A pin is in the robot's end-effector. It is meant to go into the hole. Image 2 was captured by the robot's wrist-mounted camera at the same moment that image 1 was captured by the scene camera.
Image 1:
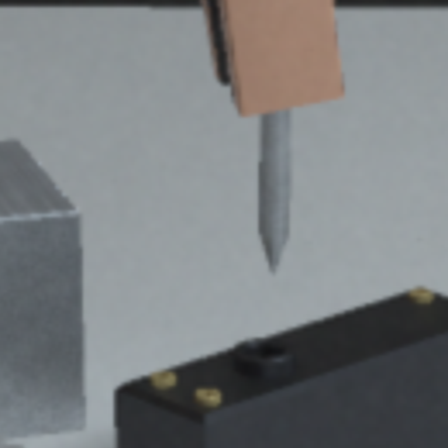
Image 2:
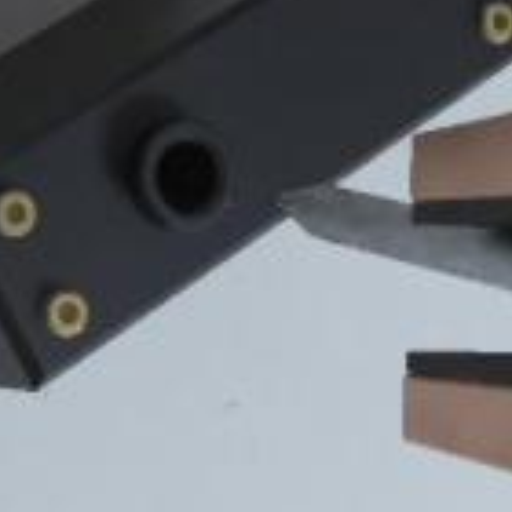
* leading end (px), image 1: [273, 272]
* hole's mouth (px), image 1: [263, 348]
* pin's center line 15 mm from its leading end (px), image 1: [274, 186]
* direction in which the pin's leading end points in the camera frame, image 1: [-0.03, 0.83, 0.56]
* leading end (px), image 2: [279, 200]
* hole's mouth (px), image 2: [190, 174]
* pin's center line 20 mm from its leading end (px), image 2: [407, 232]
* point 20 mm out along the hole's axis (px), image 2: [311, 171]
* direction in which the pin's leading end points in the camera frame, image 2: [-0.56, -0.16, 0.82]
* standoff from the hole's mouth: 13.5 mm
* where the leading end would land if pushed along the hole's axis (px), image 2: [199, 201]
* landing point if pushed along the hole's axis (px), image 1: [273, 353]
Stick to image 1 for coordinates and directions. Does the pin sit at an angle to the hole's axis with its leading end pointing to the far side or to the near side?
far side
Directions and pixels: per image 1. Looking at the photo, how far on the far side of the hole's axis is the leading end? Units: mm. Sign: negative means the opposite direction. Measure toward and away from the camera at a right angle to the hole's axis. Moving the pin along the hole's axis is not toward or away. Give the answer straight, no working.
-2.2
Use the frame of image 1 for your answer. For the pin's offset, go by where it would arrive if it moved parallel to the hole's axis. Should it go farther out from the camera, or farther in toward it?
Farther out from the camera, 2.2 mm.
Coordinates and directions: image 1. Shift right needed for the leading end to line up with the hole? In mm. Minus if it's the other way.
-1.5
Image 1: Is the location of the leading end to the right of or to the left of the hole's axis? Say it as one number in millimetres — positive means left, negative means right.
-1.5
